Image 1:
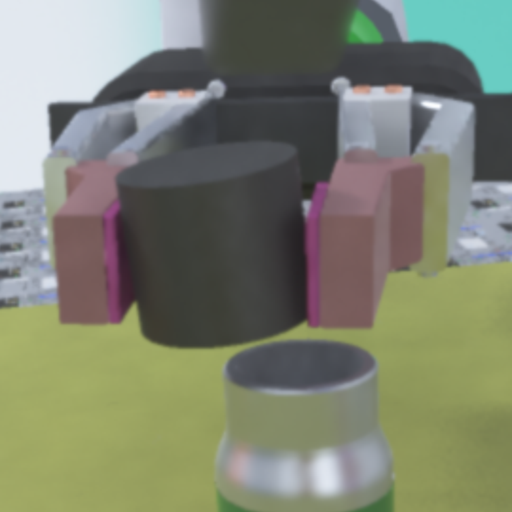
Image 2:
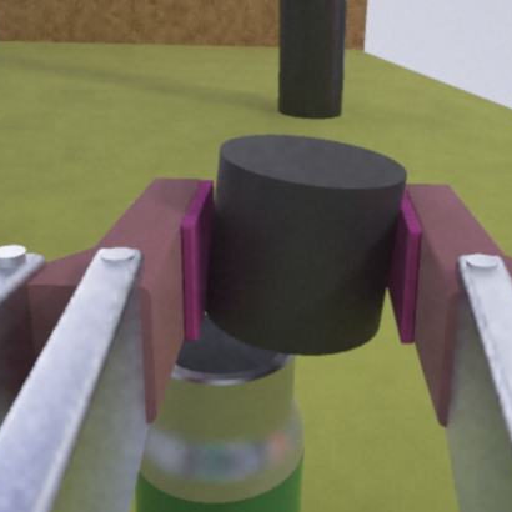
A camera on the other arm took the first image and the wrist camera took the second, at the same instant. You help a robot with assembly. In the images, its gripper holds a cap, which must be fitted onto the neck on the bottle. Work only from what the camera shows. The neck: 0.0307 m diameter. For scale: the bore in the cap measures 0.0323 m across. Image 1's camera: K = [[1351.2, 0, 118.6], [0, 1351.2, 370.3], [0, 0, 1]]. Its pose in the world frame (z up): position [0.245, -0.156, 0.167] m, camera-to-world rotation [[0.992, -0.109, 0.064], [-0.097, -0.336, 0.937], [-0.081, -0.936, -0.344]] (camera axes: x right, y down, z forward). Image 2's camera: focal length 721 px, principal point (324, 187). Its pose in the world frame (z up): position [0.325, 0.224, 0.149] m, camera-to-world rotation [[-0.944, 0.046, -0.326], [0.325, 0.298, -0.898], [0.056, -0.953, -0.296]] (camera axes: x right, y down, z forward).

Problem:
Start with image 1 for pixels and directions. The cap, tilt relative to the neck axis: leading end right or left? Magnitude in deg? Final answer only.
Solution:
5 degrees right
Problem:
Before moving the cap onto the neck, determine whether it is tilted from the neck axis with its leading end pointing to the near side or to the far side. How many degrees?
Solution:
0 degrees
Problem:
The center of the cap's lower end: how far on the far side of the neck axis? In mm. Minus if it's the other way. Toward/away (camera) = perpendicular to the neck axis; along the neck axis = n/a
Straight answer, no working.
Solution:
4.1
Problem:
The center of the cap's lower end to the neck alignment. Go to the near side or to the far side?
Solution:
near side
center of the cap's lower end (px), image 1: (227, 318)
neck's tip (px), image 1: (299, 363)
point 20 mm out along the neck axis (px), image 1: (296, 266)
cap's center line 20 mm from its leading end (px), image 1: (213, 222)
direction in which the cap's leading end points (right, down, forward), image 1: [0.16, 0.93, 0.33]
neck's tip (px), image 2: (222, 340)
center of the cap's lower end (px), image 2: (292, 310)
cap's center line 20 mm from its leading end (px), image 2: (305, 216)
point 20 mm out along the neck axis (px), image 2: (223, 251)
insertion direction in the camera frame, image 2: [-0.06, 0.95, 0.30]
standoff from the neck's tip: 8.8 mm
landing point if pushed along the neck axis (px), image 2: (290, 349)
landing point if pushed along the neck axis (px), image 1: (230, 359)
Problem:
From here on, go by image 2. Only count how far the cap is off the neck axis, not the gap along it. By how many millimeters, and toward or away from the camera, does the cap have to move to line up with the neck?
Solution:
3.0 mm away from the camera.
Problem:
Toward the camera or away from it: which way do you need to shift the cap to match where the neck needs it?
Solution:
Away
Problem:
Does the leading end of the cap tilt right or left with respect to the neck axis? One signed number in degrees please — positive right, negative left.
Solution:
-5
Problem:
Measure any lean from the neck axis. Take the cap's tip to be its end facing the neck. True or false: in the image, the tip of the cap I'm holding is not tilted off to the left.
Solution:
False
